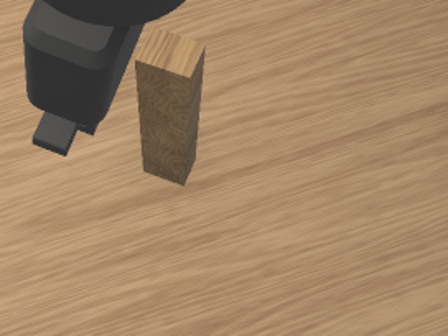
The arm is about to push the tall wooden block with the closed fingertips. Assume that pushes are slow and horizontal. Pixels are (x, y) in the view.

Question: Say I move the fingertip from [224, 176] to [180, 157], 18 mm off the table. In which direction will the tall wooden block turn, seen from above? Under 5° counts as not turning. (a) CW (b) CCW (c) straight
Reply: c

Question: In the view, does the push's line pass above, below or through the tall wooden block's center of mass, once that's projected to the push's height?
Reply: Through it

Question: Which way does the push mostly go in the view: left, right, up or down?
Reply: left
